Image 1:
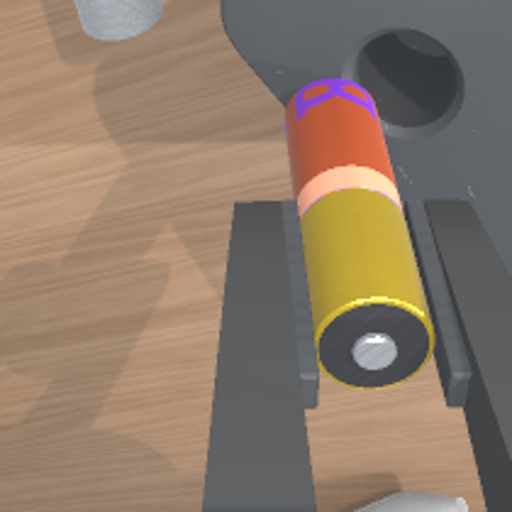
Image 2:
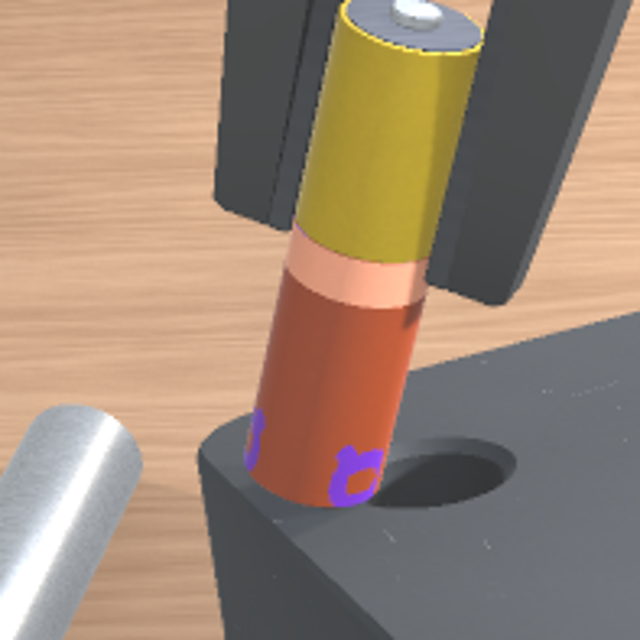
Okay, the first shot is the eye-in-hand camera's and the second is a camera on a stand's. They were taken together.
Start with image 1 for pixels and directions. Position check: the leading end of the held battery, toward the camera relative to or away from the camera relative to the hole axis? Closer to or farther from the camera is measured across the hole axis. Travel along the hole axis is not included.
away
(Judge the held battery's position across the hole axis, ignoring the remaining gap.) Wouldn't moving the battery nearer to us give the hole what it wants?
Yes
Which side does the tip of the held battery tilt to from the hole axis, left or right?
left
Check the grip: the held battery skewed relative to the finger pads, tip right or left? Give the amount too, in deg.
0°
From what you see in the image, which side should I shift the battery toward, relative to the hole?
The right
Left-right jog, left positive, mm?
-7.5 mm
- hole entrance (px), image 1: (402, 84)
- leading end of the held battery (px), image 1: (330, 117)
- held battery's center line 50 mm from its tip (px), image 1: (373, 347)
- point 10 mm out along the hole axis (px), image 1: (387, 116)
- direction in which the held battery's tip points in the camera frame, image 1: [-0.01, -0.52, 0.85]
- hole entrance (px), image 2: (427, 471)
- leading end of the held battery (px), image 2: (311, 471)
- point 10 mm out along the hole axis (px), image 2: (416, 382)
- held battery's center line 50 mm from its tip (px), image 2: (414, 21)
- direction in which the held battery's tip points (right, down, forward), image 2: [-0.17, 0.85, 0.50]
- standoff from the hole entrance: 2.4 mm
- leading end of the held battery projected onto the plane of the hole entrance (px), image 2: (314, 492)
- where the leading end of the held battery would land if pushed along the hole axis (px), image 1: (334, 109)
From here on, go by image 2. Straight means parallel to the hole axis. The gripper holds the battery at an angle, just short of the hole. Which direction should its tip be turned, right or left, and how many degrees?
Right, 18 degrees
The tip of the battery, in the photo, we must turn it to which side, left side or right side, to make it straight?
right
